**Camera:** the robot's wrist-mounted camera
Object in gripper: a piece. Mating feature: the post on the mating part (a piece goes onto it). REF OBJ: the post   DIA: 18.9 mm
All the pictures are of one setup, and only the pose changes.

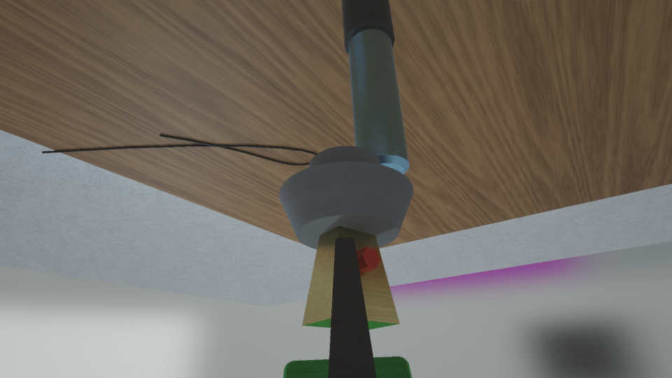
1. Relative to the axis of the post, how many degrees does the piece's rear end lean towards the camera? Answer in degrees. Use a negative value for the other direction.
2
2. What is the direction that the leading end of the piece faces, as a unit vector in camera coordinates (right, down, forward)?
[-0.02, -0.88, 0.48]

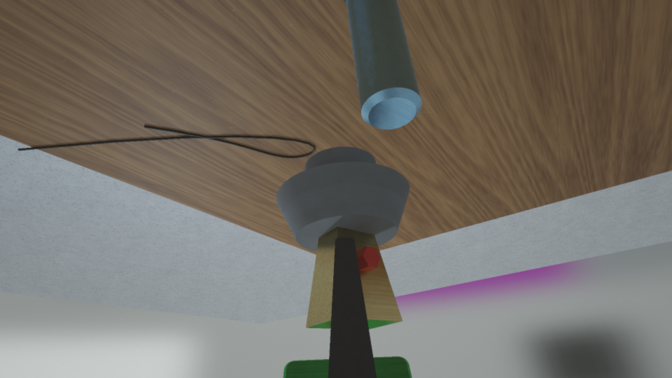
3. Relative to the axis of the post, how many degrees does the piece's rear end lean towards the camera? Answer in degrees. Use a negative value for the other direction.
0
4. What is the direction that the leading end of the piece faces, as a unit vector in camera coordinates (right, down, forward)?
[-0.07, -0.88, 0.48]

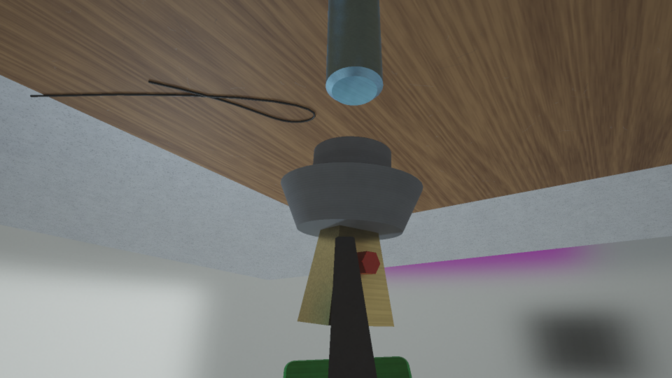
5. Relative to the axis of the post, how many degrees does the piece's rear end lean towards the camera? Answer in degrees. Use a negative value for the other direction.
-5
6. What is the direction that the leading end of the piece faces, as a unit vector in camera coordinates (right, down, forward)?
[0.05, -0.95, 0.30]

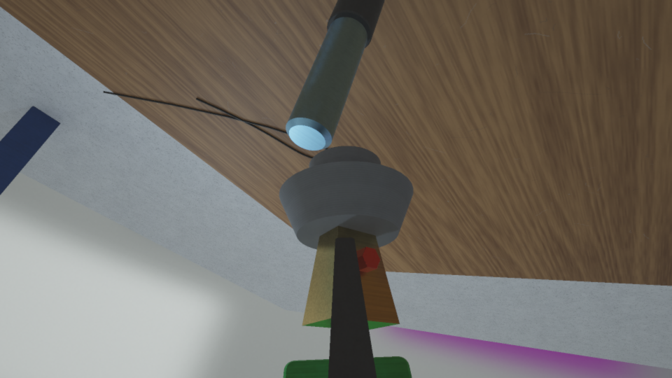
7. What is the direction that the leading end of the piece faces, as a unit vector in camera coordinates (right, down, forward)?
[-0.02, -0.88, 0.48]

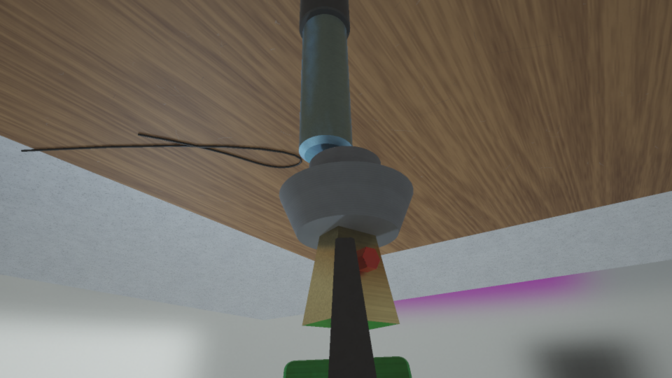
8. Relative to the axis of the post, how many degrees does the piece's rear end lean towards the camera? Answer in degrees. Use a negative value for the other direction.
0
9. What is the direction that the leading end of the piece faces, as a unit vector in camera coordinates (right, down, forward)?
[-0.02, -0.88, 0.48]

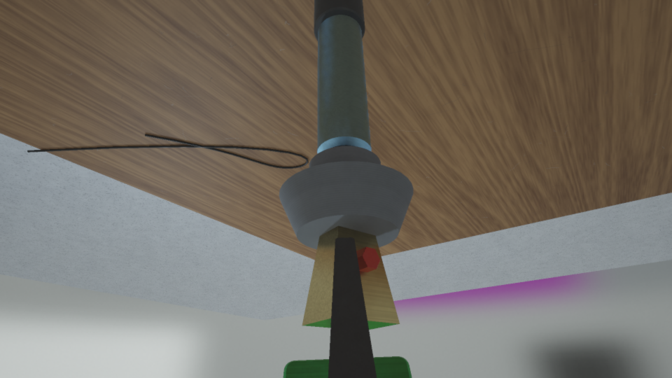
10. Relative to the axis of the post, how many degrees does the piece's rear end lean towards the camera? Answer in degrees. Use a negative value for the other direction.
0
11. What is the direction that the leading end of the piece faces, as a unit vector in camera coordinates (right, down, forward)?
[-0.02, -0.88, 0.48]

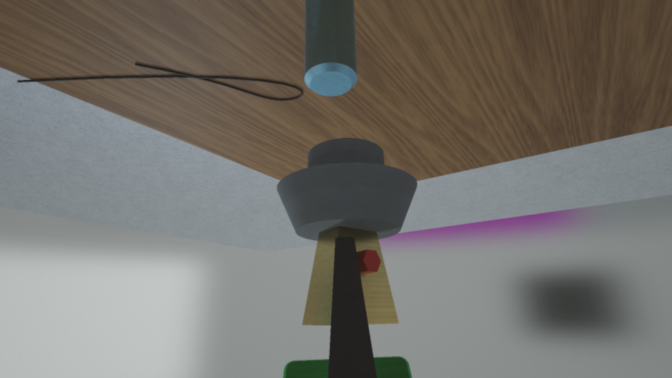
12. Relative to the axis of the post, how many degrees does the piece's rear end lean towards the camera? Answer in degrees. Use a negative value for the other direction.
1
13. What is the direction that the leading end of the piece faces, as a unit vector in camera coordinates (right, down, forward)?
[-0.02, -0.94, 0.33]

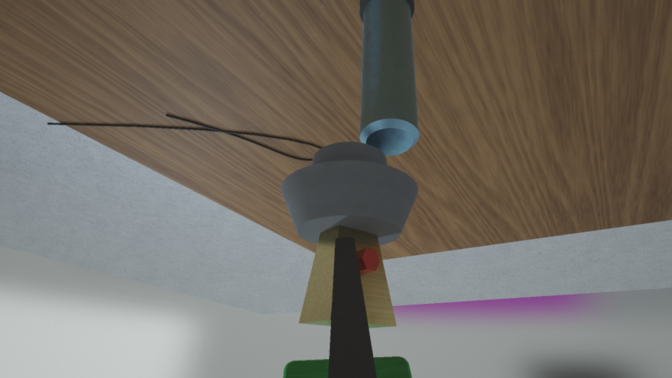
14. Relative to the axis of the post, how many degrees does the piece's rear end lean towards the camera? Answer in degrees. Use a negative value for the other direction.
-4
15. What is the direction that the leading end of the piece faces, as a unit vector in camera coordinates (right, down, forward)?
[0.03, -0.91, 0.42]
